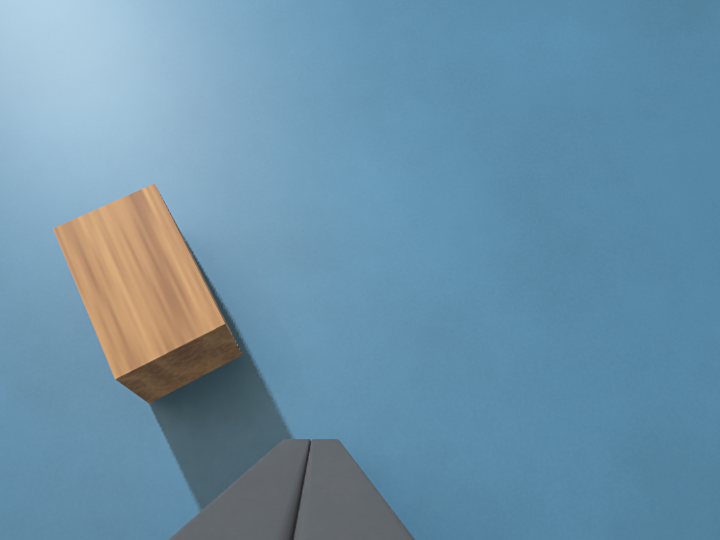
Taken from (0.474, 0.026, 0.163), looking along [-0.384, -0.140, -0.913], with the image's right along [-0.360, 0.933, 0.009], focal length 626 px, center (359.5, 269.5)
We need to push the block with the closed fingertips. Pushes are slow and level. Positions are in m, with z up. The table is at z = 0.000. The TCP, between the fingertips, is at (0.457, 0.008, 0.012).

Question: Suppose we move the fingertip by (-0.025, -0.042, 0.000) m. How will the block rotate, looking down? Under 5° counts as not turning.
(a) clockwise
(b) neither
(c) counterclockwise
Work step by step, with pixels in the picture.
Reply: The push goes from (311, 446) to (198, 295).
In the picture, it goes mostly up.
The center of mass is at (151, 294).
The push's line passes right of the center of mass.
Pushing up, right of the center of mass, turns it counterclockwise.
Answer: c

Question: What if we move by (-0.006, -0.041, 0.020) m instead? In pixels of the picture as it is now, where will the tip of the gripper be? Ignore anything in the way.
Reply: (142, 333)

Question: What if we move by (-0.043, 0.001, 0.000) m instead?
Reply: (378, 288)

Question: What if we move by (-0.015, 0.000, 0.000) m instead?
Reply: (335, 386)

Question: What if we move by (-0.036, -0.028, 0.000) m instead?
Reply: (267, 277)

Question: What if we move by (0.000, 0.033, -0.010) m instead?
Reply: (437, 502)
